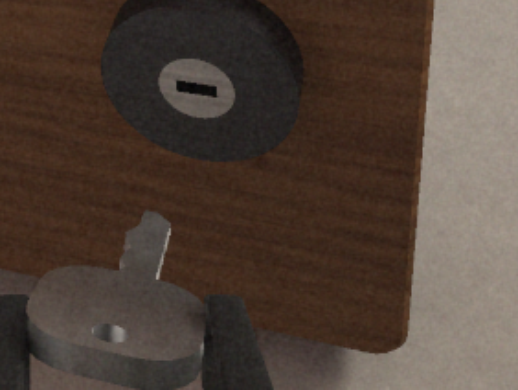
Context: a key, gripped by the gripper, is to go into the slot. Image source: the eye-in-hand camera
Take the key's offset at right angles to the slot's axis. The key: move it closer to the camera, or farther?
Closer
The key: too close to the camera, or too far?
Too far
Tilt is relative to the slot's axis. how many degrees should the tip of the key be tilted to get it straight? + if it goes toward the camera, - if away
+32°
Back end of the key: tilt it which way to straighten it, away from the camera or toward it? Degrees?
Away from the camera, 32°
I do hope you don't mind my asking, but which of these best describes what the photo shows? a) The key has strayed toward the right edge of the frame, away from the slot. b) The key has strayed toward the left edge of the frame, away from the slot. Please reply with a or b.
b
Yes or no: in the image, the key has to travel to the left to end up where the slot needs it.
No
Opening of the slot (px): (196, 88)
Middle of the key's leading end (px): (150, 218)
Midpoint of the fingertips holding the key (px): (115, 330)
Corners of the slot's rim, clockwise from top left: (175, 79), (216, 86), (217, 97), (176, 91)
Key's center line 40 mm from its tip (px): (107, 349)
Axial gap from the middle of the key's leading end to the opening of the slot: 20.0 mm
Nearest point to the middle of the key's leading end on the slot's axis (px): (169, 189)
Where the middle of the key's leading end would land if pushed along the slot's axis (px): (178, 116)
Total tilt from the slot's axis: 32°
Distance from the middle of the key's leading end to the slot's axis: 7.4 mm
